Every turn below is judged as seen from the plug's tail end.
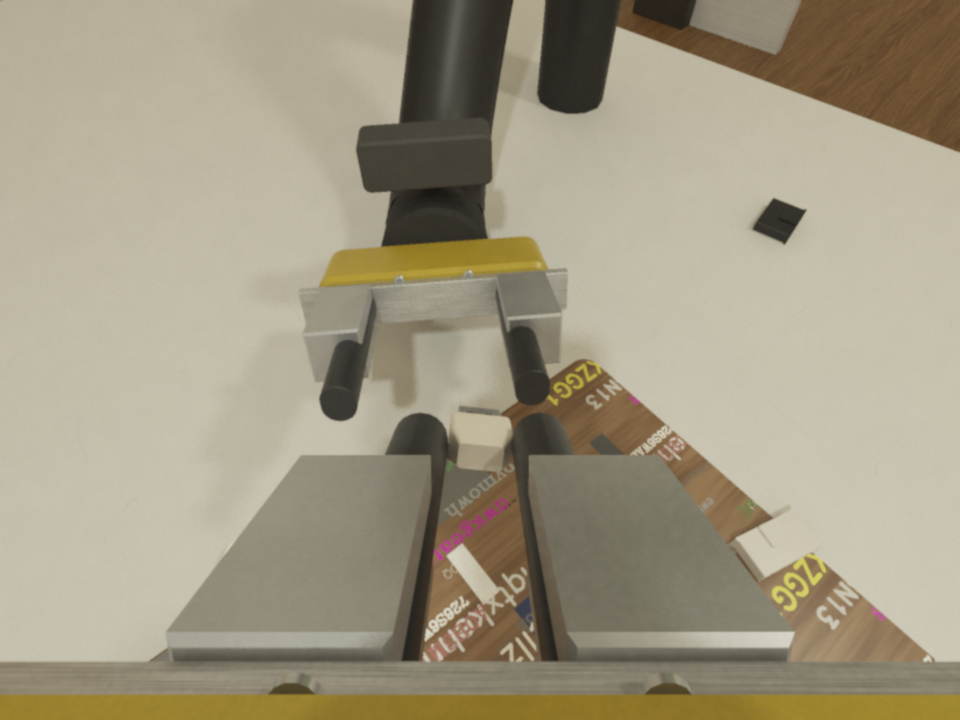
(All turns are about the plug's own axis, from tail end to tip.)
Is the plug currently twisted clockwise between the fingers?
yes
